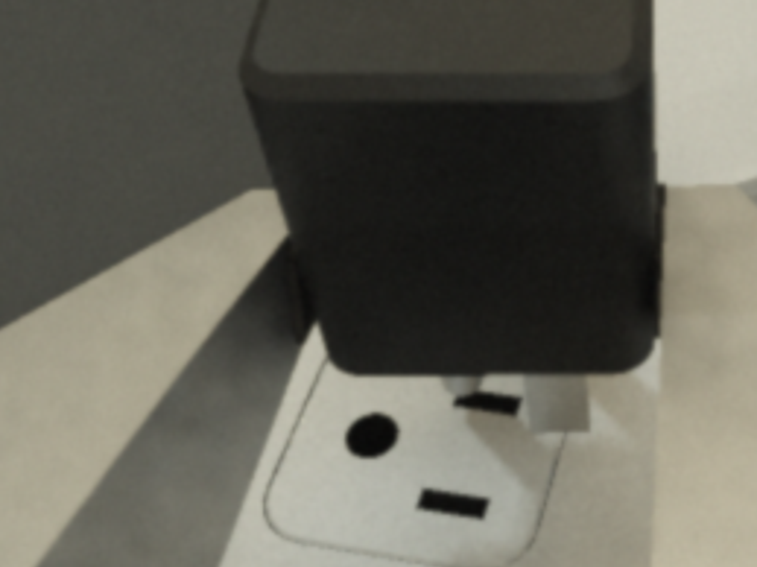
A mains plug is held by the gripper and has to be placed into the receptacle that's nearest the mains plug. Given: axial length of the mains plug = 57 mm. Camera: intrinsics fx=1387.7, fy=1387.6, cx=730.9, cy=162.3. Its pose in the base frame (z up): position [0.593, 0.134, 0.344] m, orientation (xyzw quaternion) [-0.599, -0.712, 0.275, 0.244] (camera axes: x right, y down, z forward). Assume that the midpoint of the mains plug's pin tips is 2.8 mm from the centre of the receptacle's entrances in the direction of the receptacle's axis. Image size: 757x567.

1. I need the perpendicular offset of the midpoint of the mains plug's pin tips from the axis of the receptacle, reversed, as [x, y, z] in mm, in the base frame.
[8.0, -8.3, 0.0]
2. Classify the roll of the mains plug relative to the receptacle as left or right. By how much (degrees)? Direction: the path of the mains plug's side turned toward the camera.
11° right
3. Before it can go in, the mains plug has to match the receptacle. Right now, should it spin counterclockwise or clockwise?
clockwise
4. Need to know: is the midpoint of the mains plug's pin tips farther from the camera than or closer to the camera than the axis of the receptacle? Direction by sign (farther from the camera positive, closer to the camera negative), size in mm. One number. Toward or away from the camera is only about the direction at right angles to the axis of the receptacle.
3
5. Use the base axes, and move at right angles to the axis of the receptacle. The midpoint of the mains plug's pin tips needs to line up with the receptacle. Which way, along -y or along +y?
-y
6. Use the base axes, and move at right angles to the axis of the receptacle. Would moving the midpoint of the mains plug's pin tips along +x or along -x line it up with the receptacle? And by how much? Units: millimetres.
8 mm +x
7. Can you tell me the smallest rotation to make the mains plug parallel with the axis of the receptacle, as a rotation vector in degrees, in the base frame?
[0, 0, 0]
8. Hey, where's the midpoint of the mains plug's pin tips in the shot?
(517, 379)
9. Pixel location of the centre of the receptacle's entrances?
(424, 444)
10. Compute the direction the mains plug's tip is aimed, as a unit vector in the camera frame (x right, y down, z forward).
[-0.03, 0.69, 0.73]
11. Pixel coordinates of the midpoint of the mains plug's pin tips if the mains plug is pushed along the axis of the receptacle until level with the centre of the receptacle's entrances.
(519, 393)
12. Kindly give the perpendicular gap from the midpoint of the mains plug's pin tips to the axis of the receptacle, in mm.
12
